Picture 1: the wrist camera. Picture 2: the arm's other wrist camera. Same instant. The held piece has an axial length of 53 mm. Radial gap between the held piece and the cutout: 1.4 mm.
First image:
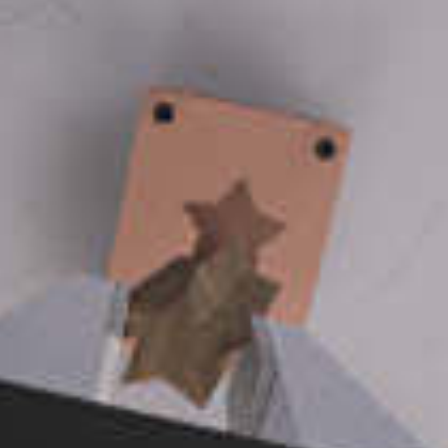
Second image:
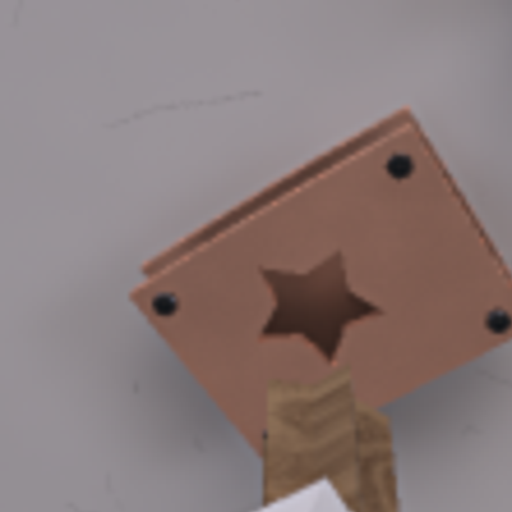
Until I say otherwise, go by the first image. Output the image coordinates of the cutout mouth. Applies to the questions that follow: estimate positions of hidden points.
(231, 231)
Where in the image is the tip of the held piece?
(226, 286)
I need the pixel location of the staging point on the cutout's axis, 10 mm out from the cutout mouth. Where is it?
(230, 238)
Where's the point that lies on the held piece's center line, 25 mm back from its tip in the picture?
(205, 309)
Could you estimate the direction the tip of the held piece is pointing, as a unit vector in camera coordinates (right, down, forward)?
[0.19, -0.25, 0.95]
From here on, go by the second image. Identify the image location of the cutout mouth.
(314, 308)
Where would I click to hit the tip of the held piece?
(321, 408)
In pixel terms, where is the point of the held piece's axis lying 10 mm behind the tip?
(322, 448)
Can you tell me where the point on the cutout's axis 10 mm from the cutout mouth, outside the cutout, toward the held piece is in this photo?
(312, 330)
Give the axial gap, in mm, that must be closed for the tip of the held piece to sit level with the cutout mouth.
43.0 mm
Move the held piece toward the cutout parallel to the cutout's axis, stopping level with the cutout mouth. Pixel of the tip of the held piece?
(328, 299)
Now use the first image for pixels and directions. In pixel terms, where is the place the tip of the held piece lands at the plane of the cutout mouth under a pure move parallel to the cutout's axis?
(229, 245)
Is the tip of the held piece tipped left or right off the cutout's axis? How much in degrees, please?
7.8° right
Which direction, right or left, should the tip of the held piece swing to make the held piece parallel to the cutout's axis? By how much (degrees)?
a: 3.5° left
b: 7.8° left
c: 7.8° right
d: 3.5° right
b
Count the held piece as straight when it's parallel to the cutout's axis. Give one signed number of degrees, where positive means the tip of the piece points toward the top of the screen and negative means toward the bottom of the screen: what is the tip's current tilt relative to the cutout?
-3.5
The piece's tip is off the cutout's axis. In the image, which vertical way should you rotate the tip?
Up
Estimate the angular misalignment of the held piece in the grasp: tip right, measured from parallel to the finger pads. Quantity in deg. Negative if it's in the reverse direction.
12.4
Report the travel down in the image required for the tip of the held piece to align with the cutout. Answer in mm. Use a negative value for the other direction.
-3.4
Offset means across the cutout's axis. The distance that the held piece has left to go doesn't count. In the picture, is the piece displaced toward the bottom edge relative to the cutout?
Yes
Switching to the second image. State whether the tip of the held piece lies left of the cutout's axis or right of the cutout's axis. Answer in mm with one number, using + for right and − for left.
2.5
